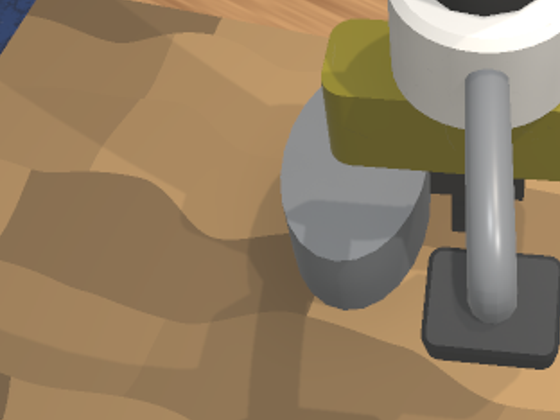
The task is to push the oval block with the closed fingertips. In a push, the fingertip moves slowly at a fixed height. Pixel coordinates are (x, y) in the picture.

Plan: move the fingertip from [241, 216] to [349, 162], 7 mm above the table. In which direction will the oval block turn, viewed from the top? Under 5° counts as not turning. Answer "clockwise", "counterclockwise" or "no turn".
clockwise
